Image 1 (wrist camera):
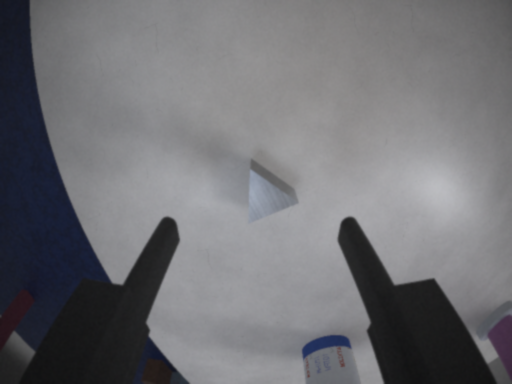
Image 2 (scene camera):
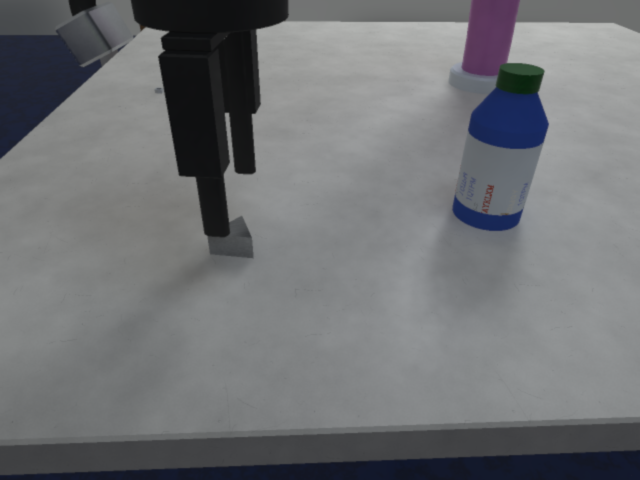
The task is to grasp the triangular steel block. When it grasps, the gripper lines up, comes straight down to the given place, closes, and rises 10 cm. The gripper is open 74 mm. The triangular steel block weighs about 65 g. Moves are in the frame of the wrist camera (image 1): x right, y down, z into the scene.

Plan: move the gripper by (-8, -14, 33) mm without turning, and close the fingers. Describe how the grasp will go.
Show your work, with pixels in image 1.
Open fingertips: (182, 197) and (306, 197)
Their height above the table: 9 mm
Way in: clear.
The fingers overlap it by 10 mm from their tips.
Width at the pads: 27 mm
Once gripped, the pads press on it head-on.
Weight: about 65 g
Center of mass: (265, 192), 4 mm horizontally from the middle of where it's gripped
The pads can hold that.
Answer: It's held firmly, and lifts cleanly.

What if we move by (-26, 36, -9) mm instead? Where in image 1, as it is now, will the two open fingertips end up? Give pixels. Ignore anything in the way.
(129, 302) and (282, 312)

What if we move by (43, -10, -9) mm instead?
(273, 212) and (423, 208)
